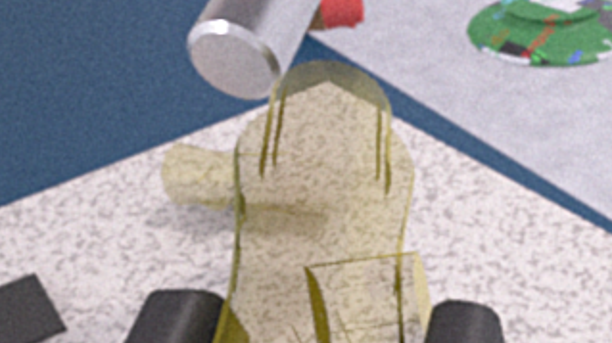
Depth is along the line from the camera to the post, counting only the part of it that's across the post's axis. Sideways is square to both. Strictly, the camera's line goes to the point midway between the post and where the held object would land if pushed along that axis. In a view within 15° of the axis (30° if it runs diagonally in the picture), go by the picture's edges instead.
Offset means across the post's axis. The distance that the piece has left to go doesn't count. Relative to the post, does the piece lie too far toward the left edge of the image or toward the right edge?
It lies too far toward the right edge.
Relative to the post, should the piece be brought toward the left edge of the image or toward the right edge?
It should be brought toward the left edge.
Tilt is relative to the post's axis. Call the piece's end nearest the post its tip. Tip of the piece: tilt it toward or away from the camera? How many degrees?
Toward, 12°
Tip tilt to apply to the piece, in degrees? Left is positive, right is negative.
-8°
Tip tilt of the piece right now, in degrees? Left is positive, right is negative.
+8°
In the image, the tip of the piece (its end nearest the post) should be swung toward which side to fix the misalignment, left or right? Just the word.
right
